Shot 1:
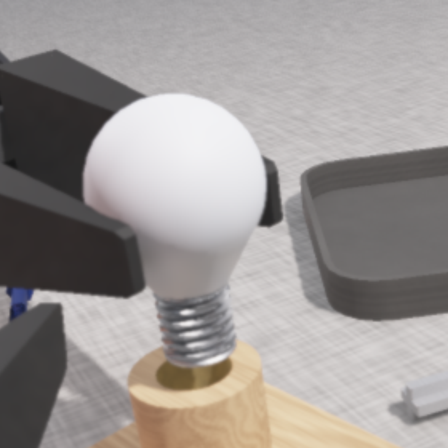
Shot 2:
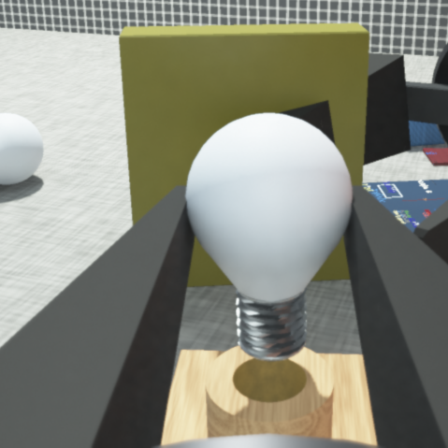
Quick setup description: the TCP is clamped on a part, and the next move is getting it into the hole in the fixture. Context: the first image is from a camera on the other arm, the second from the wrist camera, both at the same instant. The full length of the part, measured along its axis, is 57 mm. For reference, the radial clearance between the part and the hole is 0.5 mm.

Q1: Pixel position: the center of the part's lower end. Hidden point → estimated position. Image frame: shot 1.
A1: [200, 350]
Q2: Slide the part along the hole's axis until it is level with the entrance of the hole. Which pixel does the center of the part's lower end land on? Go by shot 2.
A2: [272, 366]
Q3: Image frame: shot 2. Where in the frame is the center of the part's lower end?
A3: [272, 342]
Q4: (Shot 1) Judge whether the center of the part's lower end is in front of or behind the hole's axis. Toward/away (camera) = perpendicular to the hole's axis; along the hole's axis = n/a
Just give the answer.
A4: In front
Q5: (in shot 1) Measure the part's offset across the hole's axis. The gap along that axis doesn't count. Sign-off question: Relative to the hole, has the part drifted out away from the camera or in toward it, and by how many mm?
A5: In toward the camera, 4.1 mm
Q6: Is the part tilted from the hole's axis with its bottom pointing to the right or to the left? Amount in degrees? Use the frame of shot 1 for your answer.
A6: Left, 1°
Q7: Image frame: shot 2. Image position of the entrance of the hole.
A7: [269, 378]
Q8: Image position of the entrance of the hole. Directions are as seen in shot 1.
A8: [194, 369]
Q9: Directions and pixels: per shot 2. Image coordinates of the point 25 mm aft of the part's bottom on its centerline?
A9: [270, 251]
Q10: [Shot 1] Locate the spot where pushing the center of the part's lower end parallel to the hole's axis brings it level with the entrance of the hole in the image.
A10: [205, 377]
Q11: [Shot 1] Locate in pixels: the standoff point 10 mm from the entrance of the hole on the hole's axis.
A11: [187, 332]
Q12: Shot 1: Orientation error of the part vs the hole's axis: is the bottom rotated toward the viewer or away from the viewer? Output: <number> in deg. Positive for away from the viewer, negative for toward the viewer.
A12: -1
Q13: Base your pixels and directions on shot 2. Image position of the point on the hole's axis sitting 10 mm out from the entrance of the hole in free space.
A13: [269, 342]
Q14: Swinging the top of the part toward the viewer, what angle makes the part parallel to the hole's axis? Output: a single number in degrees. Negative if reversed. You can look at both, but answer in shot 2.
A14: -1
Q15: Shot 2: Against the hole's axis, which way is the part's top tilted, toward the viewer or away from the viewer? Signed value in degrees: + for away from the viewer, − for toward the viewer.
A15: -1
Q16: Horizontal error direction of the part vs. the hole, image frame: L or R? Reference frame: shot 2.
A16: R
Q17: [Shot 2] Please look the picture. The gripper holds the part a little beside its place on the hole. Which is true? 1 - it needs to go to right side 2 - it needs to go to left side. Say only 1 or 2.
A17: 2
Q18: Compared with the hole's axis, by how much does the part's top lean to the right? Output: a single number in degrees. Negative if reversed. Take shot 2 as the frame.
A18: -1
